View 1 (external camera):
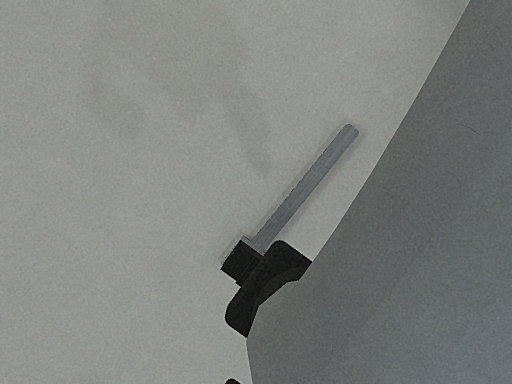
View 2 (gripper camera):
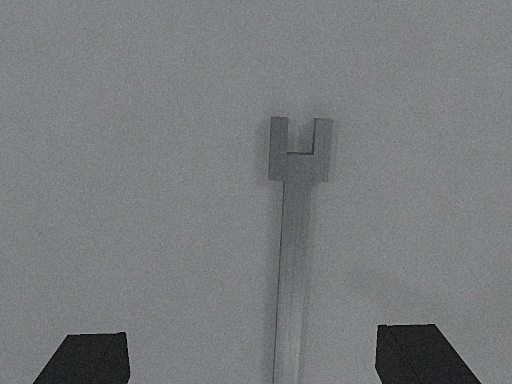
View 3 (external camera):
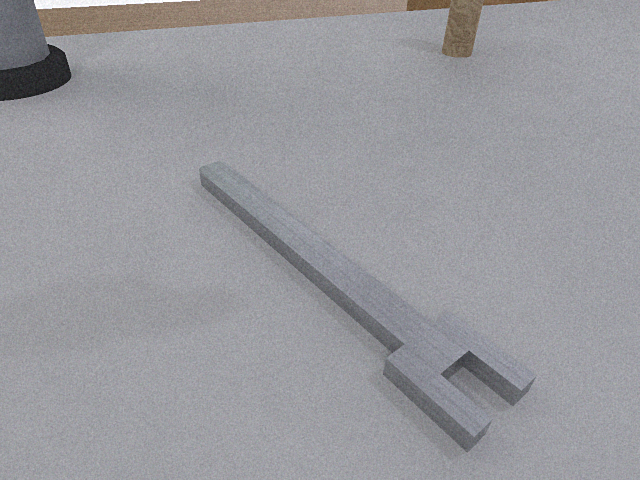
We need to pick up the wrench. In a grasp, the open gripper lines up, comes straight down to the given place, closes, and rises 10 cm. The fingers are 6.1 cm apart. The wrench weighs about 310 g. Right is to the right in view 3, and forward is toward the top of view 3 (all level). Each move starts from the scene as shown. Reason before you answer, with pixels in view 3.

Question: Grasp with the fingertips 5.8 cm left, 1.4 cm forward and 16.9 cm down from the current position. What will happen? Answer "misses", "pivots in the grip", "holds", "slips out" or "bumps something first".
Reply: Open fingertips: [269, 306] and [368, 246]
Their height above the table: 0.6 cm
Way in: clear.
The fingers overlap it by 0.4 cm from their tips.
Width at the pads: 1.7 cm
Once gripped, the pads press on it head-on.
Weight: about 310 g
Center of mass: [329, 269], 0.1 cm horizontally from the middle of where it's gripped
The pads can hold that.
Answer: holds

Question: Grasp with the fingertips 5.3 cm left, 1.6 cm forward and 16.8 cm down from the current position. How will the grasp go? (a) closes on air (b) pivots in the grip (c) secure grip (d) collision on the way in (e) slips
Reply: Open fingertips: [280, 300] and [377, 241]
Their height above the table: 0.6 cm
Way in: clear.
The fingers overlap it by 0.4 cm from their tips.
Width at the pads: 1.7 cm
Once gripped, the pads press on it head-on.
Weight: about 310 g
Center of mass: [329, 269], 0.1 cm horizontally from the middle of where it's gripped
The pads can hold that.
Answer: c

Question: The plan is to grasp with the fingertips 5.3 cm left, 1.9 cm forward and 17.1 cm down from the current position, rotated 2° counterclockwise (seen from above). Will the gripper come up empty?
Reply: Open fingertips: [282, 301] and [375, 241]
Their height above the table: 0.4 cm
Way in: clear.
The fingers overlap it by 0.6 cm from their tips.
Width at the pads: 1.7 cm
Once gripped, the pads press on it head-on.
Weight: about 310 g
Center of mass: [329, 269], 0.1 cm horizontally from the middle of where it's gripped
The pads can hold that.
Answer: No.

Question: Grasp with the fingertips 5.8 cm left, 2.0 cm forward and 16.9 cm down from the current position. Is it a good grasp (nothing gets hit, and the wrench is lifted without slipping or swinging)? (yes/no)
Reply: Open fingertips: [268, 295] and [365, 238]
Their height above the table: 0.6 cm
Way in: clear.
The fingers overlap it by 0.4 cm from their tips.
Width at the pads: 1.7 cm
Once gripped, the pads press on it head-on.
Weight: about 310 g
Center of mass: [329, 269], 0.5 cm horizontally from the middle of where it's gripped
The pads can hold that.
Answer: yes
